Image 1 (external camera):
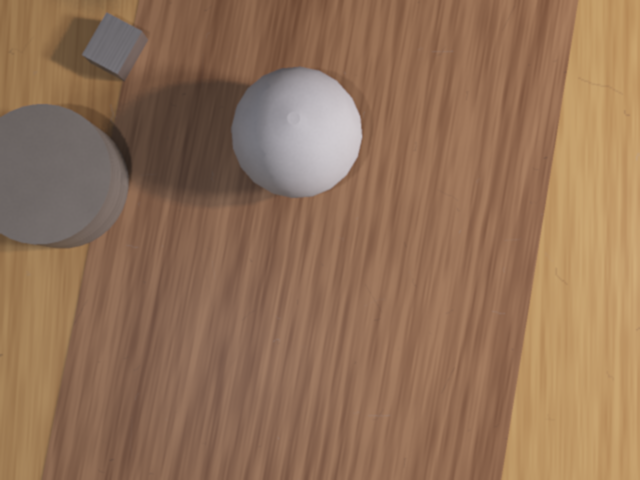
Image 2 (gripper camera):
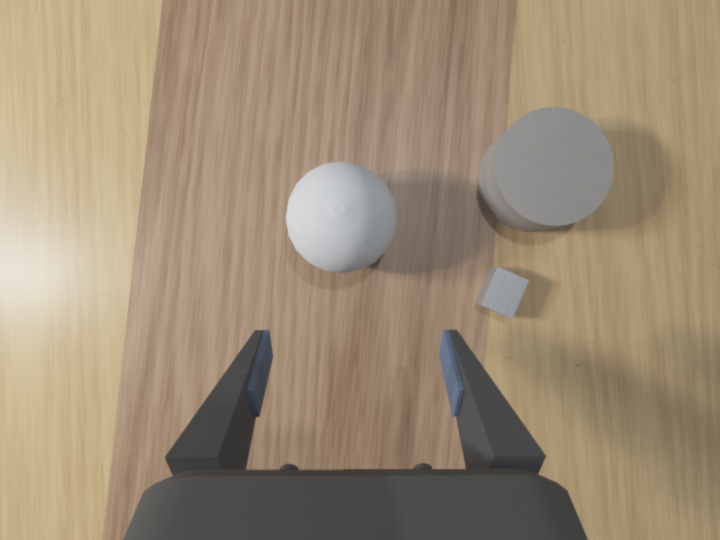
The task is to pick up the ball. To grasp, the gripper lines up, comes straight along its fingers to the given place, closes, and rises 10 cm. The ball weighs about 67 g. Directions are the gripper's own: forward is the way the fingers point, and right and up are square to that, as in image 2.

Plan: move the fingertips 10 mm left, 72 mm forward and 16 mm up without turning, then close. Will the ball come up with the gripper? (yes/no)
yes

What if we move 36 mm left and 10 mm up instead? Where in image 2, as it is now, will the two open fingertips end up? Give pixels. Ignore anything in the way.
(178, 325) and (353, 325)

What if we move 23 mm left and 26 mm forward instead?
(231, 303) and (381, 303)

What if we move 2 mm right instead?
(276, 342) and (445, 342)

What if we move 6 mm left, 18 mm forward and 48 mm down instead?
(275, 387) and (411, 387)
